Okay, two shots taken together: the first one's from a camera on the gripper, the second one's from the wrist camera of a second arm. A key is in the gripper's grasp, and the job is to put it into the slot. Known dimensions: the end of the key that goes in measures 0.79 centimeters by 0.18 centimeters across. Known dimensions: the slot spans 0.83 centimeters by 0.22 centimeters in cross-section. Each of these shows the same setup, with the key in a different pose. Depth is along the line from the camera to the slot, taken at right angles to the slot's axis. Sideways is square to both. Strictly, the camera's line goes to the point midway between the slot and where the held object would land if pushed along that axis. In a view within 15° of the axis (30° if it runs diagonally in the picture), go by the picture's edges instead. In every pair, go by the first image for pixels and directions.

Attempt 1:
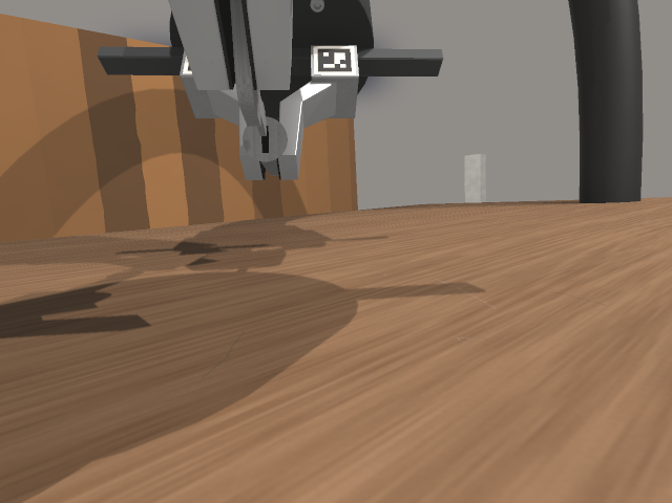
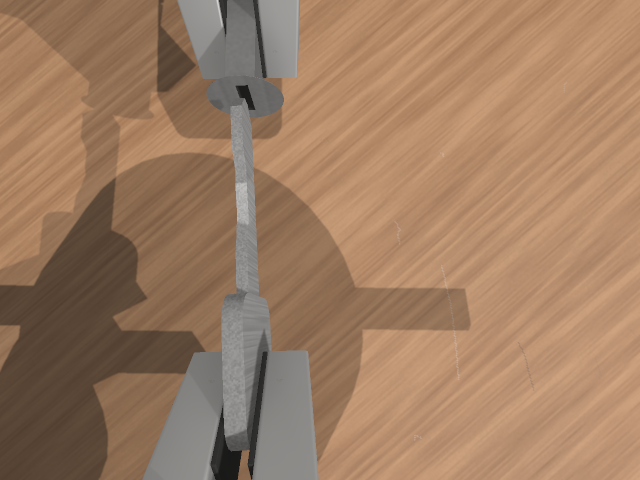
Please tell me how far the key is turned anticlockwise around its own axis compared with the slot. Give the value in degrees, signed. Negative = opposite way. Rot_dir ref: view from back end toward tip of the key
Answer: 3

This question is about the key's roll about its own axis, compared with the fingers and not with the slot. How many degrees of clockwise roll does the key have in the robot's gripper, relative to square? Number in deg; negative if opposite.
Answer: -3
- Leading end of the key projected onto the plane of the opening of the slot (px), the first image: [264, 128]

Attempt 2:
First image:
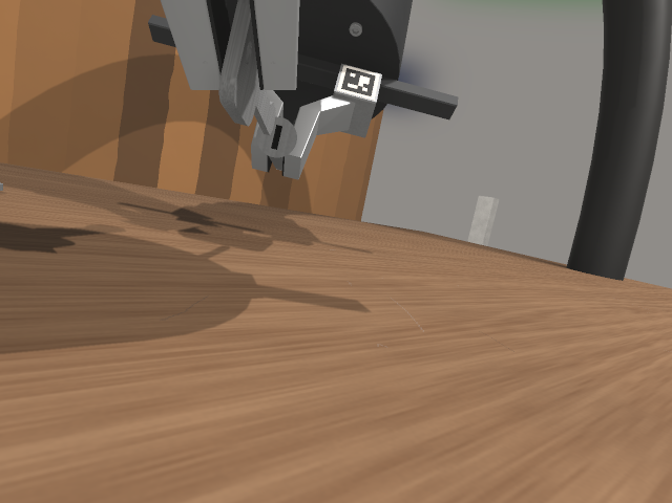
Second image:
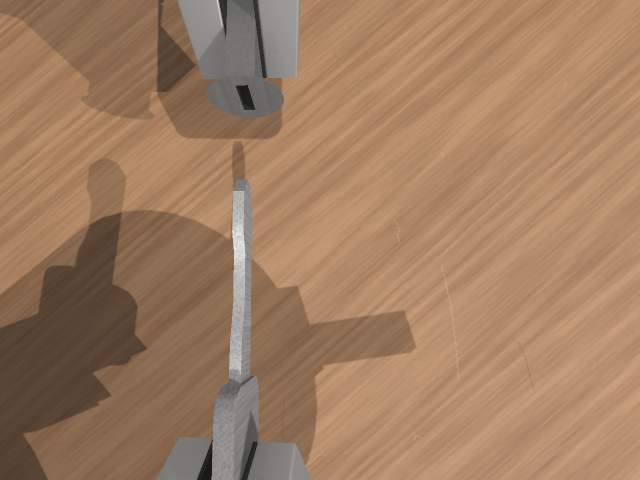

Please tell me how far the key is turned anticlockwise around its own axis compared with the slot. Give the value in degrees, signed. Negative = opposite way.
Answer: 0

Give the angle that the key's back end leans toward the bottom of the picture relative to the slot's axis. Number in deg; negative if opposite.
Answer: 0

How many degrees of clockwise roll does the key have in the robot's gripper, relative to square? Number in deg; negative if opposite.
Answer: 14

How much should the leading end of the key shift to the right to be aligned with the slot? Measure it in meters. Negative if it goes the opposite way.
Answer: 0.0002
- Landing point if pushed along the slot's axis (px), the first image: [276, 137]

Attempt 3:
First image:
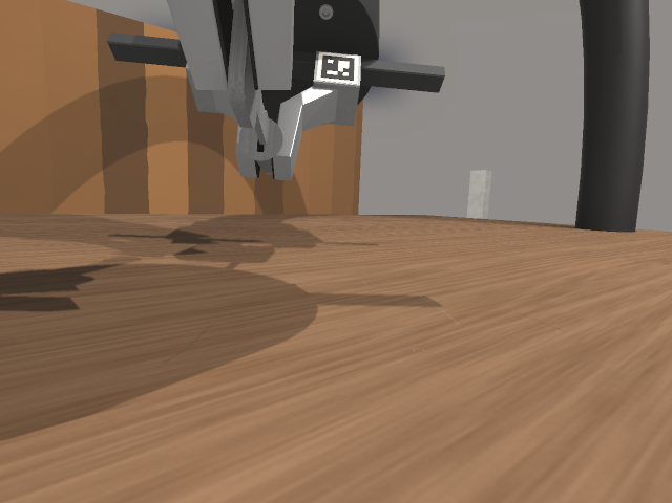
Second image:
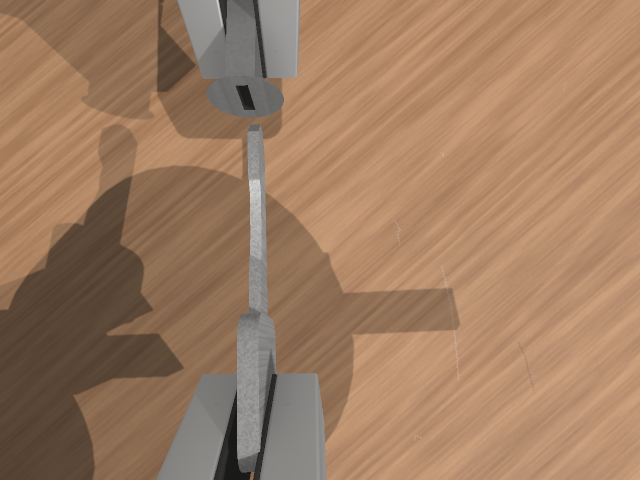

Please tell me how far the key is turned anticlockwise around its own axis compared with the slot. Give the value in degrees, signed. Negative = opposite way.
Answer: 0

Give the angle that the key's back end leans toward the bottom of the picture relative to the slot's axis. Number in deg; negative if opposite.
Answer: -4

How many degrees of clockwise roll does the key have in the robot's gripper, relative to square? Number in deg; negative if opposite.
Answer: 6

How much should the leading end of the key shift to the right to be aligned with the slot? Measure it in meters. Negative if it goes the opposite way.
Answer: -0.0020
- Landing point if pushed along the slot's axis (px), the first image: [267, 139]

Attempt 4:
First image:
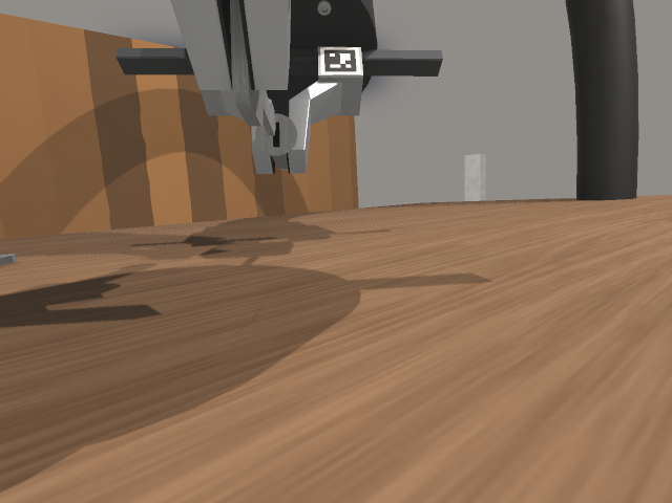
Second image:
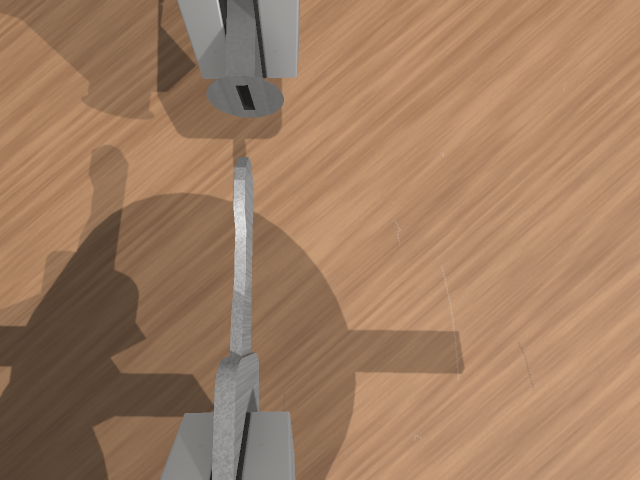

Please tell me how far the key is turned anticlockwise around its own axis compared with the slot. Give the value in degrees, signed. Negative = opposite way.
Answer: 0

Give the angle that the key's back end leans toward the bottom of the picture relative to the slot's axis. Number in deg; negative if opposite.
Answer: 0

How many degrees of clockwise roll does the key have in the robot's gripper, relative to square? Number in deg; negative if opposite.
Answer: 0

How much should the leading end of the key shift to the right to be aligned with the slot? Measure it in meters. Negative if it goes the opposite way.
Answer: 0.0000
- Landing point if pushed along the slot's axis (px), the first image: [276, 134]
